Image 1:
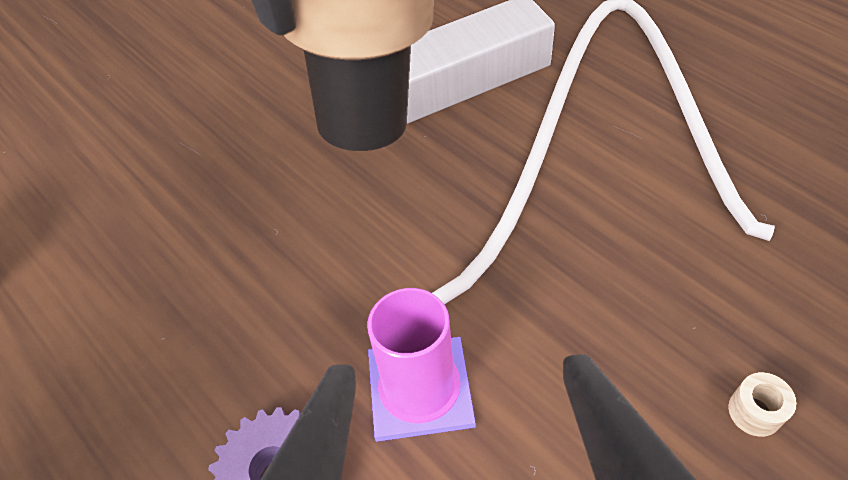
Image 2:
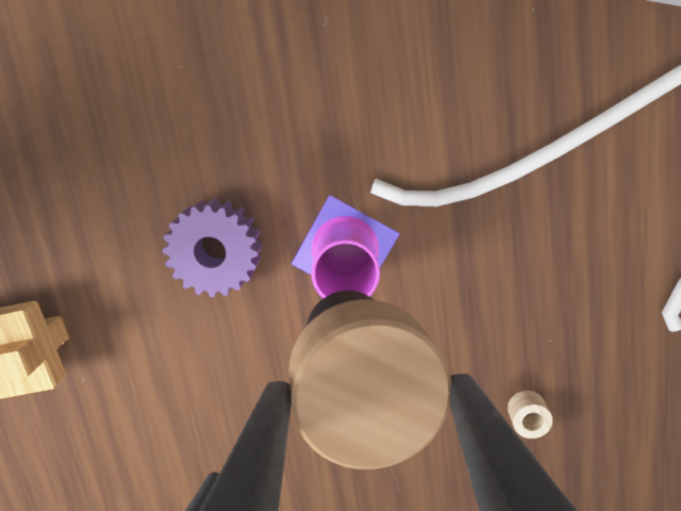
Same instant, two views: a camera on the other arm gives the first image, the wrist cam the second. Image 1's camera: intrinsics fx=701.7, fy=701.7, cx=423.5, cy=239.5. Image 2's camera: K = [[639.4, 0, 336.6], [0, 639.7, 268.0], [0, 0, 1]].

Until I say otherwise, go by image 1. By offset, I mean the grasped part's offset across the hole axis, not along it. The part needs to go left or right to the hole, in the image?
Right
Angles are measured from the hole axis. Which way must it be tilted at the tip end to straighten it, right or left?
right
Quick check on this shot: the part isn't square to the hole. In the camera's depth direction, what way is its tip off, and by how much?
Toward the camera, 3°
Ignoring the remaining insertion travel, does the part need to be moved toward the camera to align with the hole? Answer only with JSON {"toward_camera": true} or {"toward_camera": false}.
{"toward_camera": true}
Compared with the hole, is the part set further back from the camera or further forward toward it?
Further back
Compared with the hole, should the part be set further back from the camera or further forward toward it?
Further forward
